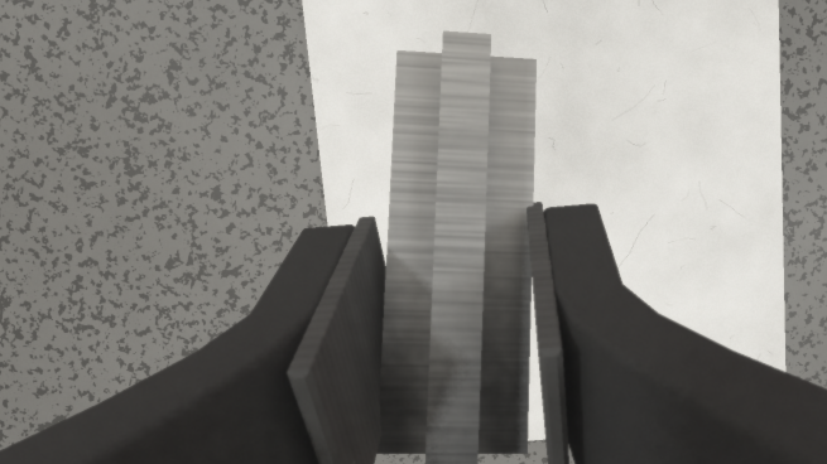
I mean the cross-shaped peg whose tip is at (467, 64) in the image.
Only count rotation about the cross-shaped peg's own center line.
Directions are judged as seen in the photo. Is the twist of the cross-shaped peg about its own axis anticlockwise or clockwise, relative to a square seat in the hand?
Clockwise
